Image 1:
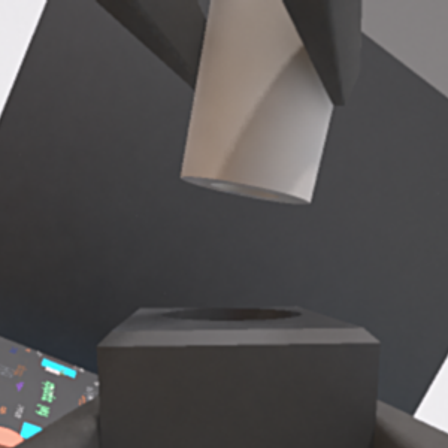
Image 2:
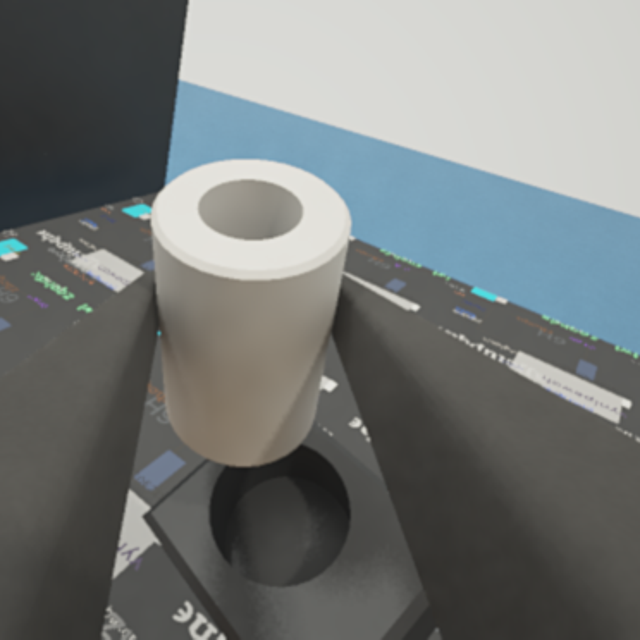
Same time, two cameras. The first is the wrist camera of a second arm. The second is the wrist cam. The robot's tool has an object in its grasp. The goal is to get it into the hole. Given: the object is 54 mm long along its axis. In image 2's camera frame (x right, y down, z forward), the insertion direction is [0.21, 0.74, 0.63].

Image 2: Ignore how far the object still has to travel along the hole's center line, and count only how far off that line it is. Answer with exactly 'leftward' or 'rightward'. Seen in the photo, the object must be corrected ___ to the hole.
rightward
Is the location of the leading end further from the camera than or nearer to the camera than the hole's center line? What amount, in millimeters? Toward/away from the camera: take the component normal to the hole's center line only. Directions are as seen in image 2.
12.9 mm further
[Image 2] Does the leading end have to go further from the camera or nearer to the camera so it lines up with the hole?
nearer
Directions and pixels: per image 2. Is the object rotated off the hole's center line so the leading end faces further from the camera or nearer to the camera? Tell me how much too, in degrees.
1° nearer
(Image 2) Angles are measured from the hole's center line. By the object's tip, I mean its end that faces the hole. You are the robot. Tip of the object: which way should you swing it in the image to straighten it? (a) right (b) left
a
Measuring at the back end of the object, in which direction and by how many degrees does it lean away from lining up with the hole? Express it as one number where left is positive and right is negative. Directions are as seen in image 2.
-12°
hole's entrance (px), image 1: (230, 313)
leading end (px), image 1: (245, 190)
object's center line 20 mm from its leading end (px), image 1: (261, 111)
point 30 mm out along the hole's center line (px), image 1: (230, 191)
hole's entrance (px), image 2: (278, 506)
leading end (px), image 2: (240, 395)
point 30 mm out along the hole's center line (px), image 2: (260, 448)
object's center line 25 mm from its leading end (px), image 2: (244, 322)
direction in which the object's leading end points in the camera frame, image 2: [0.00, 0.80, 0.61]
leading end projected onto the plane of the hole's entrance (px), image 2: (260, 460)
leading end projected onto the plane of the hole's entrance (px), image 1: (244, 309)
